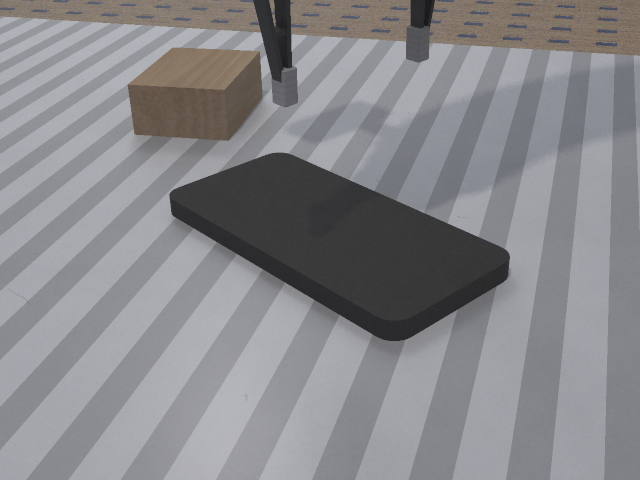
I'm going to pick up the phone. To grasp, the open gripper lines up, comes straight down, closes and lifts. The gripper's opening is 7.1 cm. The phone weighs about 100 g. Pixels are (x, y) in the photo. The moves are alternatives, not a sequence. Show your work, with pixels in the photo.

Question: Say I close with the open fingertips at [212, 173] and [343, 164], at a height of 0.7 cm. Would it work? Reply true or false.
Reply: Way in: clear.
The fingers overlap it by 0.3 cm from their tips.
They meet a corner or a slope.
That's too steep for friction to hold.
Answer: false

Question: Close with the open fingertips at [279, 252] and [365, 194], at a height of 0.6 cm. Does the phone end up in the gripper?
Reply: Way in: a finger hits the phone at [360, 185].
Answer: No
